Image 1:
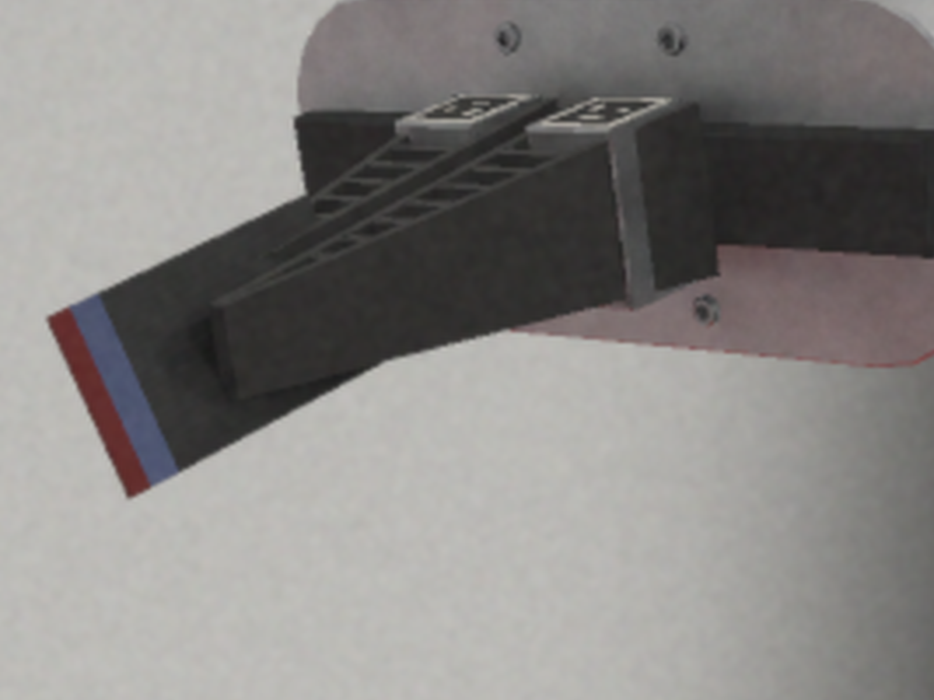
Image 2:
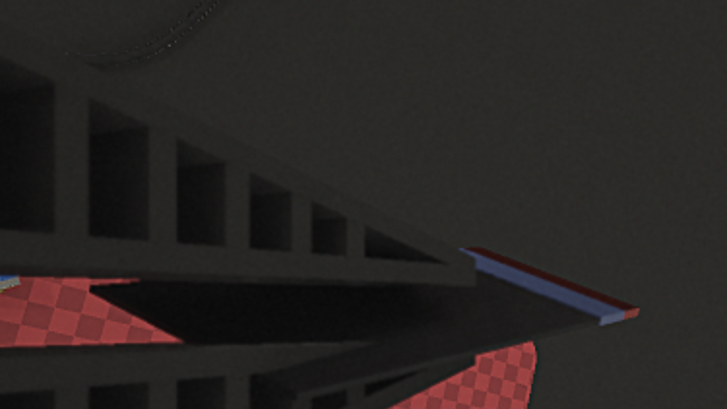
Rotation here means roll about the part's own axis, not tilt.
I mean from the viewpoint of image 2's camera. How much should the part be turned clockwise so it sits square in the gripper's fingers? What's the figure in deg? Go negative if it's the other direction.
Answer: -19
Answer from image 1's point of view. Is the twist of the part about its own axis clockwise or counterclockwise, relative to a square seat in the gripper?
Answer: Counterclockwise
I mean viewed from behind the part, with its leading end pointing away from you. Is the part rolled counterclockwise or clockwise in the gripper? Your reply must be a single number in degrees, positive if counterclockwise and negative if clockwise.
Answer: -19
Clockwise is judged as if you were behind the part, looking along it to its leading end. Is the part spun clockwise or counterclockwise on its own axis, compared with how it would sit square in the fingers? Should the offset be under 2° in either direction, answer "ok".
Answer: Clockwise
